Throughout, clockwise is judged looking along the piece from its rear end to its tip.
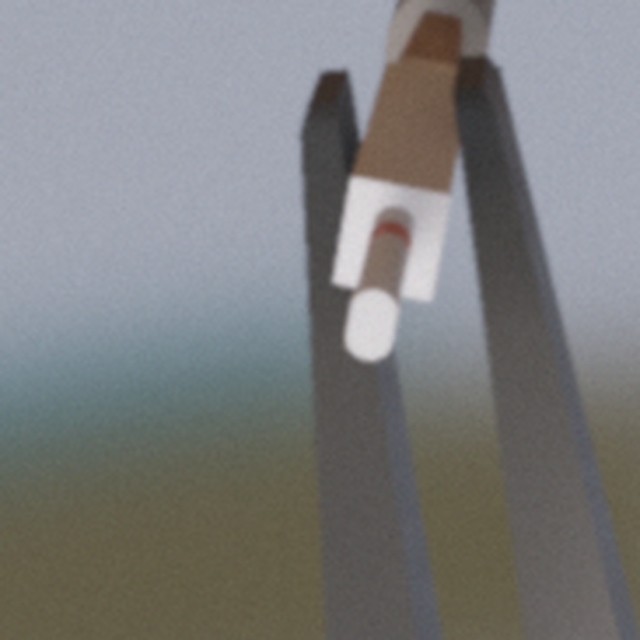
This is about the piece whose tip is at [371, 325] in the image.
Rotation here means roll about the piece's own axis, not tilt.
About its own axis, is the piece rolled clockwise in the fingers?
No
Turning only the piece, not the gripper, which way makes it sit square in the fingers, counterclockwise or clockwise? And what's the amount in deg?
Clockwise, 17.3°
